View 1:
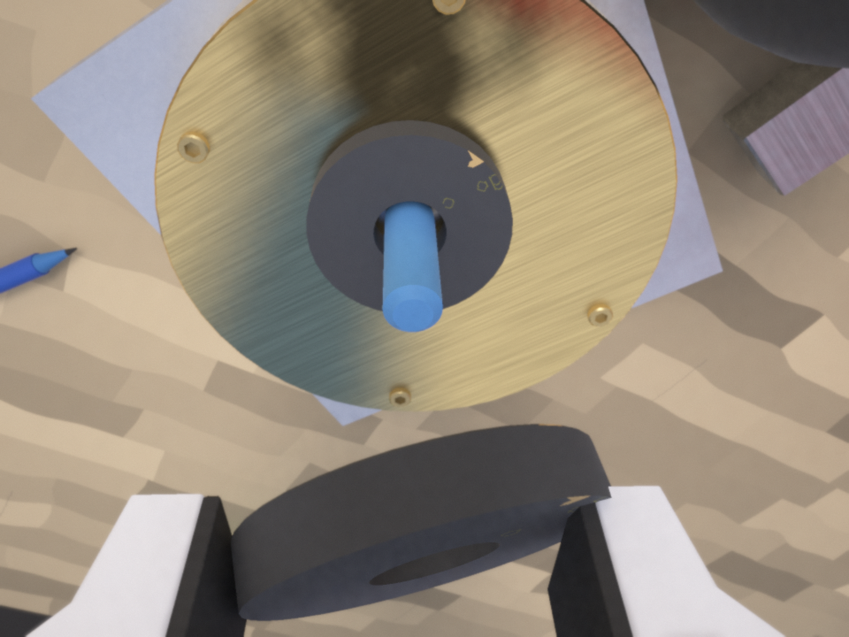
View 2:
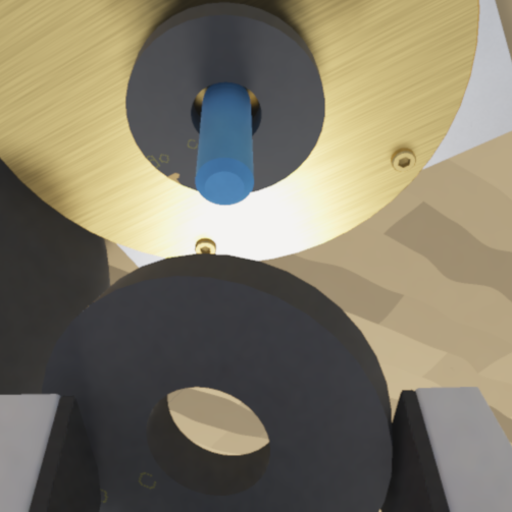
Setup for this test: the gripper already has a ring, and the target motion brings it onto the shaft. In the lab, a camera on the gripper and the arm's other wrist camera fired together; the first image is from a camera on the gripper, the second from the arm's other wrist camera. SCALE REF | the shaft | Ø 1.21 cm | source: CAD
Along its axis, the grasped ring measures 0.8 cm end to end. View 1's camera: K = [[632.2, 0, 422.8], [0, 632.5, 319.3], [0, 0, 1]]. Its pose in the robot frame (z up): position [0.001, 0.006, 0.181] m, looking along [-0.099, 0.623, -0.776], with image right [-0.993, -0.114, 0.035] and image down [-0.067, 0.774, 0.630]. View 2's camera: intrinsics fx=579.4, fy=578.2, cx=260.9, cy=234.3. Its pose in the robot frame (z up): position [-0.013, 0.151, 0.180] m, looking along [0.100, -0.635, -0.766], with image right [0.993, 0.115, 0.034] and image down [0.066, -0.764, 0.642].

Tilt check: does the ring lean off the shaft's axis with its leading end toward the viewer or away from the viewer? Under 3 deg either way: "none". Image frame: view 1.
Toward

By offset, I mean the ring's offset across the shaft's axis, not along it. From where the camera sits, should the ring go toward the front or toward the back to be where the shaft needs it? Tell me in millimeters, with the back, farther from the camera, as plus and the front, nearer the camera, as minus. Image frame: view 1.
+6.0 mm

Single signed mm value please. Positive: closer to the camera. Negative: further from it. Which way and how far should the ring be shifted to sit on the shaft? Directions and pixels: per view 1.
-6.0

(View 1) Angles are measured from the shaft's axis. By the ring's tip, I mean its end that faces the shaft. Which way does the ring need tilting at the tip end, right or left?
Right
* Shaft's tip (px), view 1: x=413, y=315
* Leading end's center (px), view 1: x=418, y=500
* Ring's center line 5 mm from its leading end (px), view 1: x=428, y=537
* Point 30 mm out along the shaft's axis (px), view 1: x=417, y=431
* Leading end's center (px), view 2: x=223, y=406
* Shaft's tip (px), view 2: x=224, y=188
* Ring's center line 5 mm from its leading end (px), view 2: x=214, y=427
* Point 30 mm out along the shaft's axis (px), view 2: x=221, y=294
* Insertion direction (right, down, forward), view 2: [-0.03, -0.64, 0.77]
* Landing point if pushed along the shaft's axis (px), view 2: x=226, y=211
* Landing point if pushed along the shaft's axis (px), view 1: x=411, y=290

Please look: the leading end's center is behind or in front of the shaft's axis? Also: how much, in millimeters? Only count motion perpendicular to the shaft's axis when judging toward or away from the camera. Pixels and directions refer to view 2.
6.0 mm behind

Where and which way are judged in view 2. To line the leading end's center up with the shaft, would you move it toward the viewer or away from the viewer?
Toward
